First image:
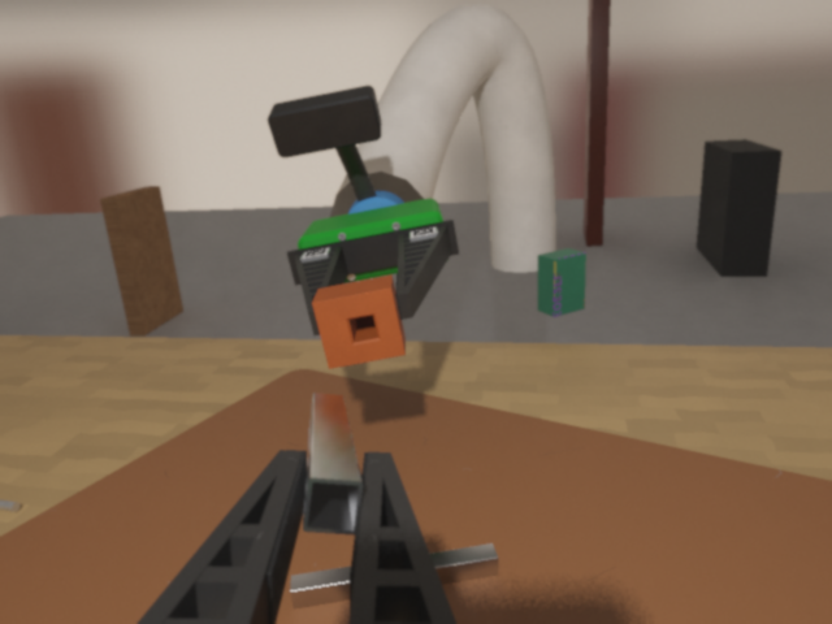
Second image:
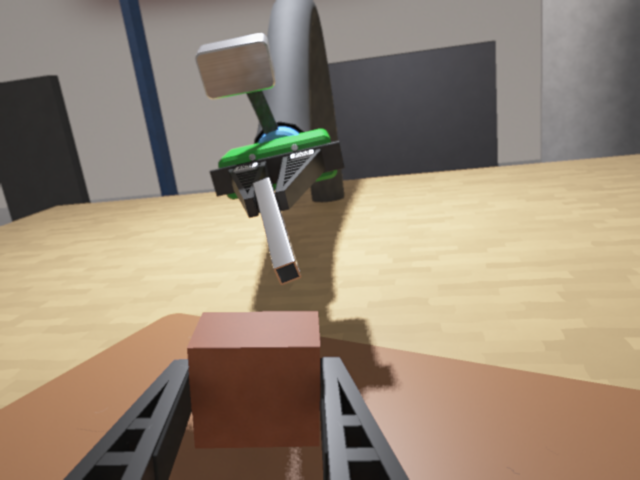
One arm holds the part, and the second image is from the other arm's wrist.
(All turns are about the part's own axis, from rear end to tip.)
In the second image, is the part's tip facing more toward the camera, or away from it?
toward
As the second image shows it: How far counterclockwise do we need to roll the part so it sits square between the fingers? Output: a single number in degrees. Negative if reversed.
-5
